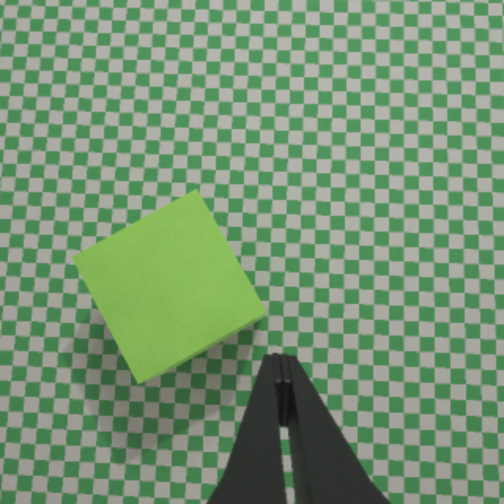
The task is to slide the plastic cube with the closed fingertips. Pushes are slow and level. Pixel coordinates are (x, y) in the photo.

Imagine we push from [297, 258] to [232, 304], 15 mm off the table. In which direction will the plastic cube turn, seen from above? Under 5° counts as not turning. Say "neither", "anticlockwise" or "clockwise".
clockwise
